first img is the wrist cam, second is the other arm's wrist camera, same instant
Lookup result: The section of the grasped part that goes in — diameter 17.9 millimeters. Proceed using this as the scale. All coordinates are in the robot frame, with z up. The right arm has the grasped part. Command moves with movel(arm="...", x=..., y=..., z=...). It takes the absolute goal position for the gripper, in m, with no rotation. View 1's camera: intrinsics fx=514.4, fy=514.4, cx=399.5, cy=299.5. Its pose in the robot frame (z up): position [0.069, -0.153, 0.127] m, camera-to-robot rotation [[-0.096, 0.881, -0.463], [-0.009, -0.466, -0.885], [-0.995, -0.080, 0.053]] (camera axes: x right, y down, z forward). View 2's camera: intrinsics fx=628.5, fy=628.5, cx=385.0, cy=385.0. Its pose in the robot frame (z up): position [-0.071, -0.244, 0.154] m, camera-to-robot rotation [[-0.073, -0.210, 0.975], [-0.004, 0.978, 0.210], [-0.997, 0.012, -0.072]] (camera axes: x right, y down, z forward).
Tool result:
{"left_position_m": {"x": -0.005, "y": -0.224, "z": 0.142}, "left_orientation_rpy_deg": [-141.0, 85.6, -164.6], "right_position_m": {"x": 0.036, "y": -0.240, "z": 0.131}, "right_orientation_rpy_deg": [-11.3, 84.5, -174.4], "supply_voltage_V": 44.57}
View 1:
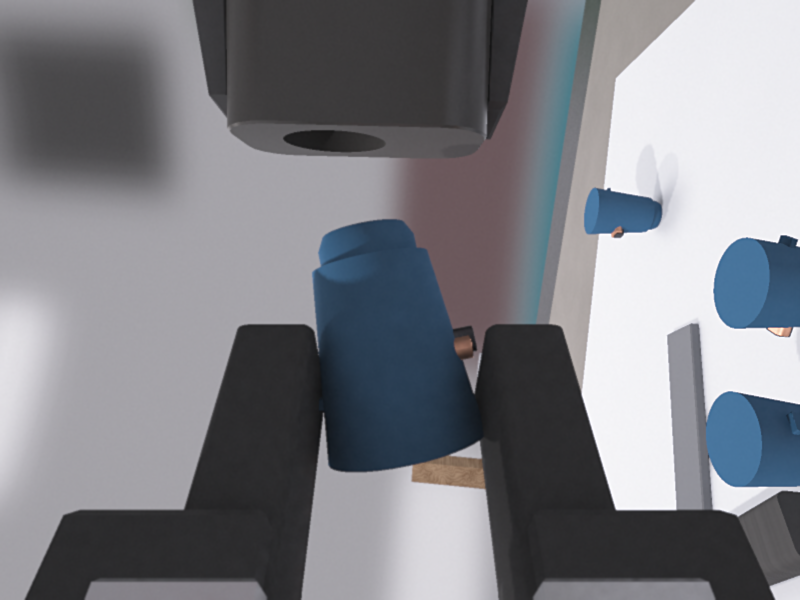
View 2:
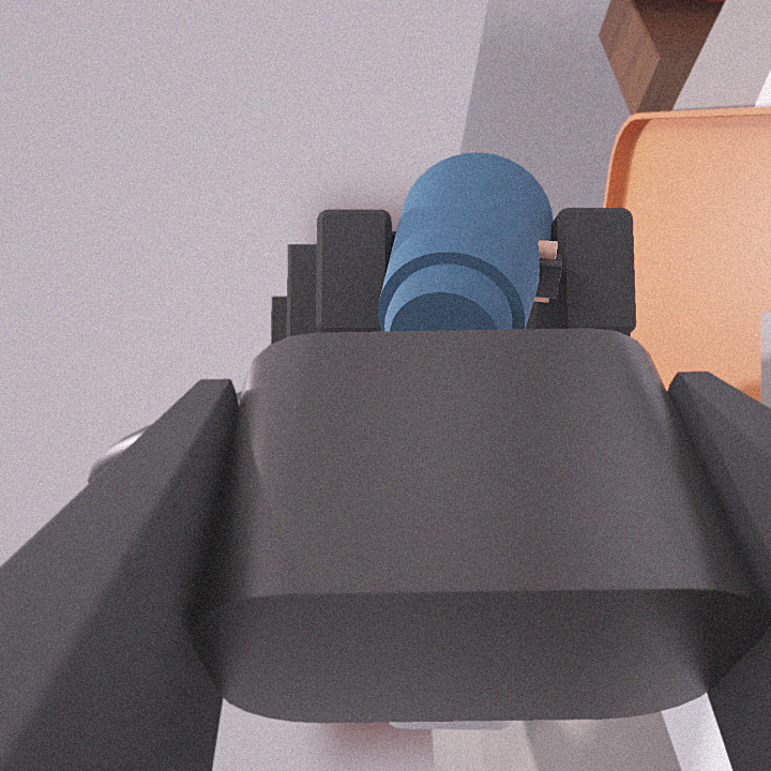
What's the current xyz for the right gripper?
{"x": 0.036, "y": -0.240, "z": 0.131}
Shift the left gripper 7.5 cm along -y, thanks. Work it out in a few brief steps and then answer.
Now at {"x": -0.005, "y": -0.224, "z": 0.142}
Move by {"x": 0.000, "y": -0.075, "z": 0.000}
x: -0.005 + 0.000 = -0.005
y: -0.224 - 0.075 = -0.299
z: 0.142 + 0.000 = 0.142
=> movel(arm="left", x=-0.005, y=-0.299, z=0.142)
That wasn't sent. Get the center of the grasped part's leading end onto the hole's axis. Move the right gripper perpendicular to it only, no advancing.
movel(arm="right", x=0.036, y=-0.241, z=0.137)
